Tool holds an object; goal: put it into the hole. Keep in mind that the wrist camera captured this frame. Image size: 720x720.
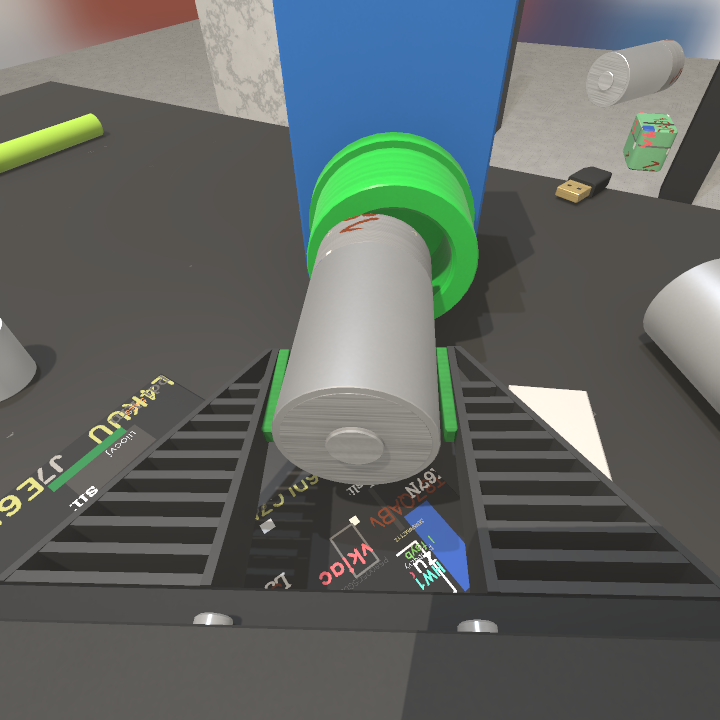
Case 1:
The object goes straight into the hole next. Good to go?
Not yet. Swing the object's back end 2° to the right, pivoting on its tip. Shift the object 5.2 mm to the right and 0.8 mm away from the viewer. Then slide it straight in.
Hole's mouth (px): (391, 266)
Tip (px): (373, 266)
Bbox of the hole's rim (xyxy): [331, 211, 452, 312]
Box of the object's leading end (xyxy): [317, 213, 430, 310]
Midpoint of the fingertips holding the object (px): (362, 354)
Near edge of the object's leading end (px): (372, 213)
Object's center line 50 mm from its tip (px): (359, 399)
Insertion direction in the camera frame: [0.04, -0.72, 0.69]
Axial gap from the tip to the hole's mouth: 0.8 mm
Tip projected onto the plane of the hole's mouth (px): (373, 264)
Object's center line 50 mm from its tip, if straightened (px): (369, 401)
